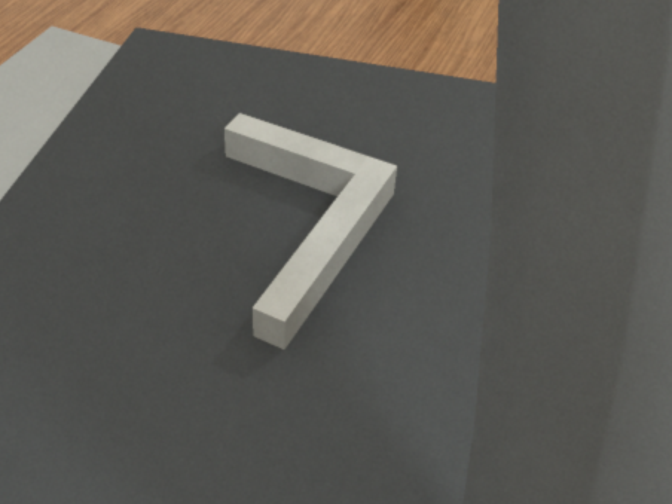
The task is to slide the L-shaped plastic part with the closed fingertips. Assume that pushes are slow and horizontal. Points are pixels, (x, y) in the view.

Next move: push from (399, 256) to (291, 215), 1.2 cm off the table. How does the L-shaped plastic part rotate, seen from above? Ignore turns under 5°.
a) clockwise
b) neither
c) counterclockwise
a
